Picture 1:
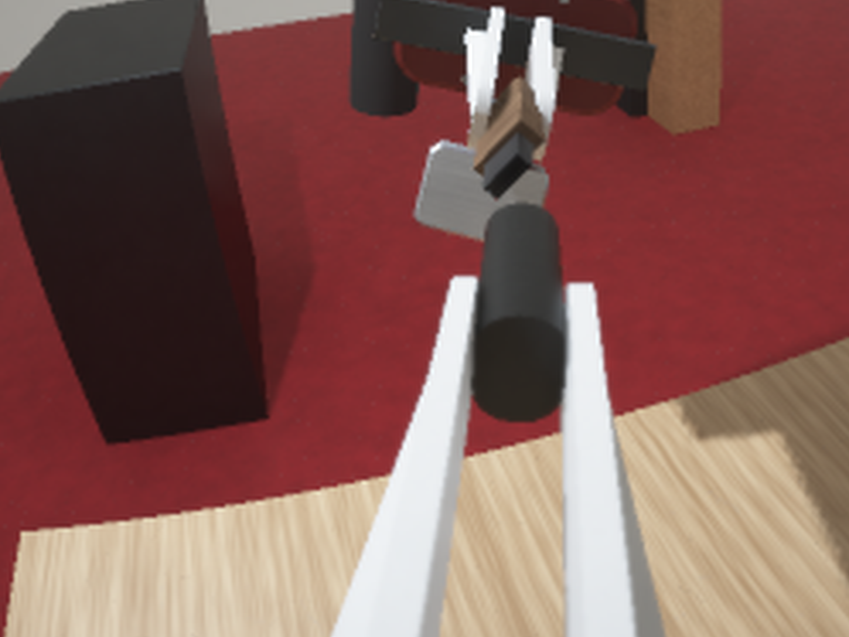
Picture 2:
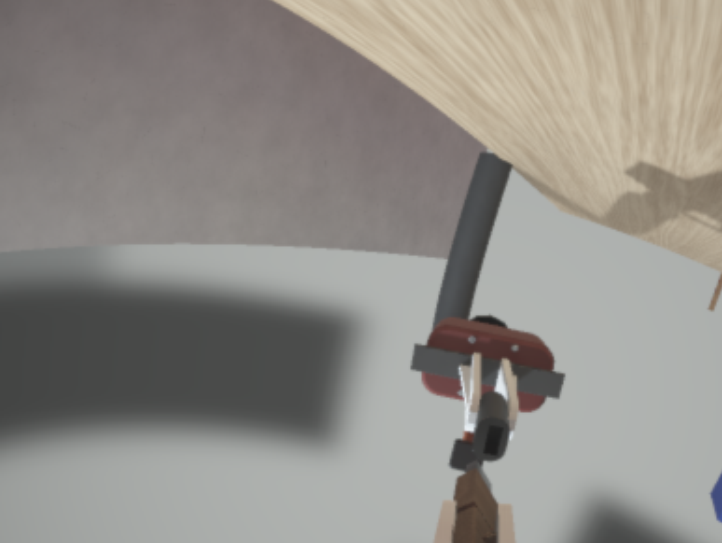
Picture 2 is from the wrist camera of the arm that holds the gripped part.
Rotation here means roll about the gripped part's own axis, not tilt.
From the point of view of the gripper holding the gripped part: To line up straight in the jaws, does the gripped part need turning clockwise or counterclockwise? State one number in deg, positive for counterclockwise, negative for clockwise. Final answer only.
-31

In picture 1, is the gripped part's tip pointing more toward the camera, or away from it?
Toward

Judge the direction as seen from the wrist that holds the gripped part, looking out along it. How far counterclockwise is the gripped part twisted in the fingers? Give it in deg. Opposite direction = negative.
31
